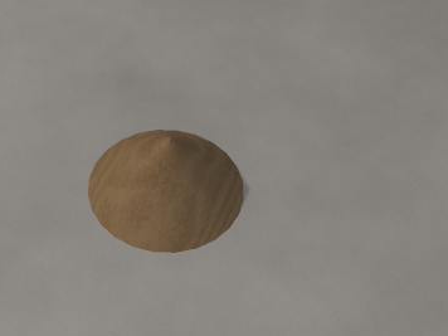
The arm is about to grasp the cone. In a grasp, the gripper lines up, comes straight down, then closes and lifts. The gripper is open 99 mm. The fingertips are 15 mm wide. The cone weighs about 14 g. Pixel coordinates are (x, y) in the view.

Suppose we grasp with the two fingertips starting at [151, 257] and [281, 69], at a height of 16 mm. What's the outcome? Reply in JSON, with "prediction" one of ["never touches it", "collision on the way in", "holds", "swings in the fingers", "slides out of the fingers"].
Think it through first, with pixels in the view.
Way in: clear.
The fingers overlap it by 4 mm from their tips.
They meet a corner or a slope.
That's too steep for friction to hold.
Answer: {"prediction": "slides out of the fingers"}
